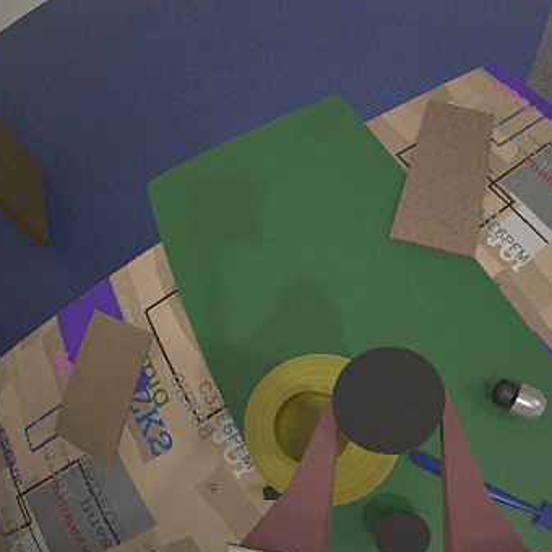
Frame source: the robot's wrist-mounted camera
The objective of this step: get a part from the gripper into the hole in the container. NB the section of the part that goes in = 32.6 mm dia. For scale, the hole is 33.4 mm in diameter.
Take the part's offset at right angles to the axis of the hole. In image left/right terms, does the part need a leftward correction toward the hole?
Yes
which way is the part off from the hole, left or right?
right
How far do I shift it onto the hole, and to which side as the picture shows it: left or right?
34 mm to the left
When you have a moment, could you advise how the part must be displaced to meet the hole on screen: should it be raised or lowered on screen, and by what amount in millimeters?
Lowered, 6 mm
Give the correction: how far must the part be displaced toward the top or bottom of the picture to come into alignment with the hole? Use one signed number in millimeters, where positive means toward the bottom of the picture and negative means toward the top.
+6 mm
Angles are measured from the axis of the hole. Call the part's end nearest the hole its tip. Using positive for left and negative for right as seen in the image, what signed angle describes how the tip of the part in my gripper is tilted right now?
-8°
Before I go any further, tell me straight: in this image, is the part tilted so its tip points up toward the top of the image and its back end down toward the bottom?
No
